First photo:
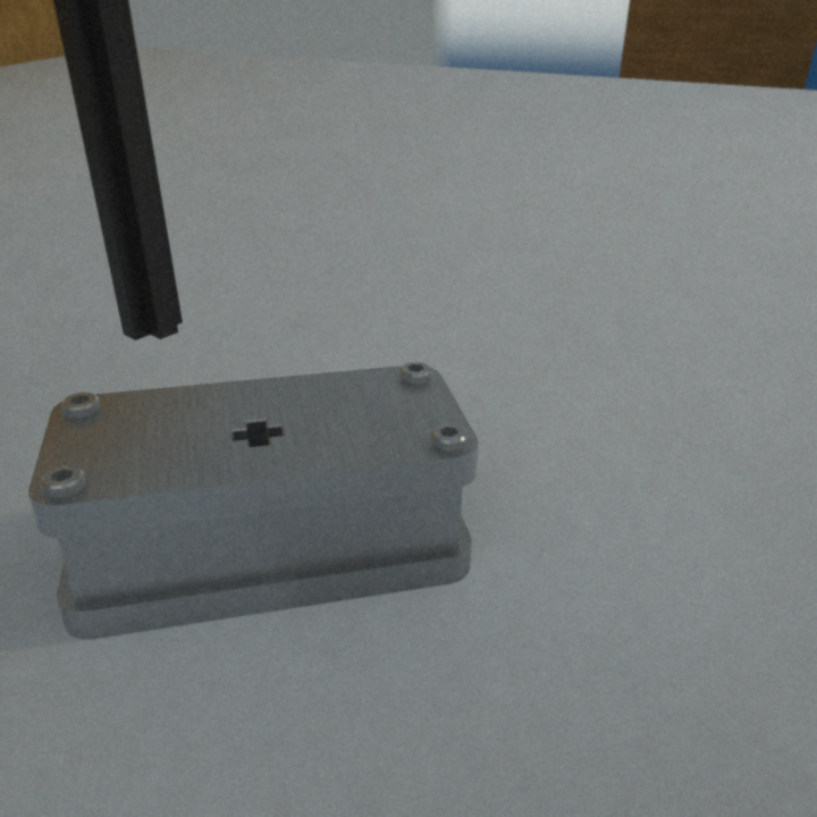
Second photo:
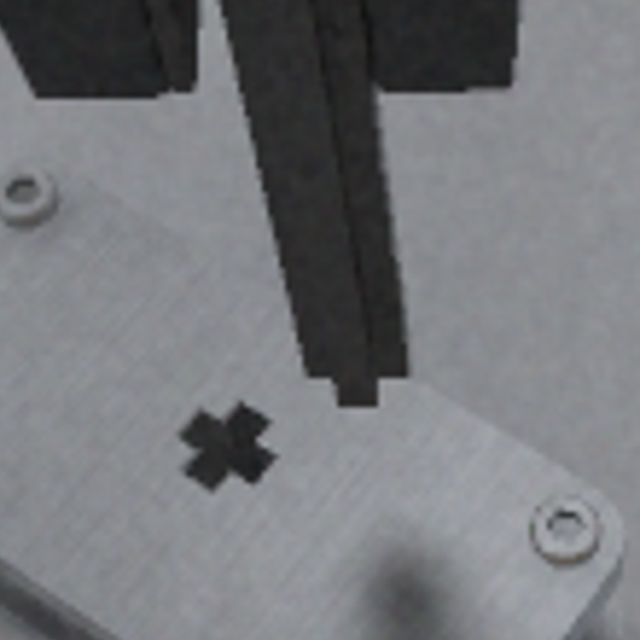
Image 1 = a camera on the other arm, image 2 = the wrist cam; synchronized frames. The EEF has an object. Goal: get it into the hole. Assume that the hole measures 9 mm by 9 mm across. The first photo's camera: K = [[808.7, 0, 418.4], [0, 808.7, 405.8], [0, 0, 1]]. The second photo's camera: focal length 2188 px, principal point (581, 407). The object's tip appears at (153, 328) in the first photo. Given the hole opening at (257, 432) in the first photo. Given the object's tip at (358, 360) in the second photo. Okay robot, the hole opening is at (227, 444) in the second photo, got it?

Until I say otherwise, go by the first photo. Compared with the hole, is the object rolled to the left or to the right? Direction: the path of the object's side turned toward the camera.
Right

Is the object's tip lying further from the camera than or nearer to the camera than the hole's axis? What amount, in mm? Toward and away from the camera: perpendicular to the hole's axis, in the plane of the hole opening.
Nearer, 4.8 mm

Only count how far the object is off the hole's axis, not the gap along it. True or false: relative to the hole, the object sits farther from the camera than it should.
False

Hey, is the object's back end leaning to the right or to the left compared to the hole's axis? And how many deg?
Left, 2 deg

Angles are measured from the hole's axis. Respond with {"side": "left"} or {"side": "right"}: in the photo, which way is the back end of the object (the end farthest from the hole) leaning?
{"side": "left"}

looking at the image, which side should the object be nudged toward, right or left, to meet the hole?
right

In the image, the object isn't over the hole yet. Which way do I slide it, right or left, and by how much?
Right, 15.0 mm
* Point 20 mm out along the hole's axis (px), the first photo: (248, 333)
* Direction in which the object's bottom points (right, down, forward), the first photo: [0.01, 0.86, 0.50]
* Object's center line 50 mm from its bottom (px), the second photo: (295, 9)
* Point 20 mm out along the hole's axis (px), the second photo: (191, 345)
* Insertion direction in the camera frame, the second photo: [0.01, 0.44, 0.90]
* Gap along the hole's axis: 24.6 mm
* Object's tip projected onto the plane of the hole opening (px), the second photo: (385, 480)
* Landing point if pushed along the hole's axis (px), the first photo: (173, 457)
